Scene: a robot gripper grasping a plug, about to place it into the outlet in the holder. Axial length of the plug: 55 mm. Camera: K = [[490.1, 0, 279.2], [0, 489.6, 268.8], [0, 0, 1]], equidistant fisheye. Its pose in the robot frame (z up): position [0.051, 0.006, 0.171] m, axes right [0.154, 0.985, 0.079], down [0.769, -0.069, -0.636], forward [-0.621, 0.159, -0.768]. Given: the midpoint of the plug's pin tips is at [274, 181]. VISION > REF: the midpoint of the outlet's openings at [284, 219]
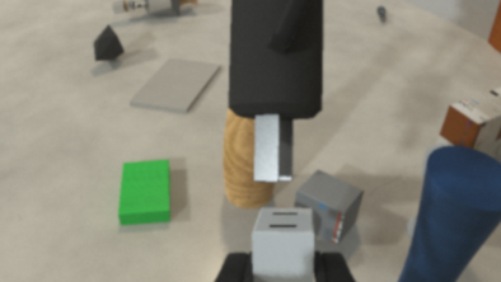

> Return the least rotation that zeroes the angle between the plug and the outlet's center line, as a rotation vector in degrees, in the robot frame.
[3, 9, 2]
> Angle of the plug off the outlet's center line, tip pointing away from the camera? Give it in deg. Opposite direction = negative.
-9
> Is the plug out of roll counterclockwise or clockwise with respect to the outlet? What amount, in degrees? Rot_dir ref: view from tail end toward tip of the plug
clockwise, 14°
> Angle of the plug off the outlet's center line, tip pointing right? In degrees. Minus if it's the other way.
-1
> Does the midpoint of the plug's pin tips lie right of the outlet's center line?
no
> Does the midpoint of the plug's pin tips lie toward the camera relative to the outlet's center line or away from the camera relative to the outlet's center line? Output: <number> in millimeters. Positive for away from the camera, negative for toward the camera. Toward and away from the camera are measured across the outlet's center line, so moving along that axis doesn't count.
-1
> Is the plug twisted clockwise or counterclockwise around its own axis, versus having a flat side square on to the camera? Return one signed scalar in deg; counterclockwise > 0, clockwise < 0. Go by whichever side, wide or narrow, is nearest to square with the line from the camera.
-18
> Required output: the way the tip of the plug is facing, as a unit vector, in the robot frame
[0.62, -0.05, -0.78]
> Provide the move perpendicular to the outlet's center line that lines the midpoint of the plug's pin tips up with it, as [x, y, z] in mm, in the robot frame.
[-0.3, 2.7, -0.2]
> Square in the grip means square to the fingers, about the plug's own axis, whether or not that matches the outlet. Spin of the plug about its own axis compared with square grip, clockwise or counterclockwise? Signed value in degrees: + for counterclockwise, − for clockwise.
-26
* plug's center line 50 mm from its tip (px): [277, 3]
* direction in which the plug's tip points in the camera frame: [-0.02, 0.98, 0.21]
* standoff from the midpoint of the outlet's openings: 11 mm
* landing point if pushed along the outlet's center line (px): [274, 220]
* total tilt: 9°
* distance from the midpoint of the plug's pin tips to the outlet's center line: 3 mm
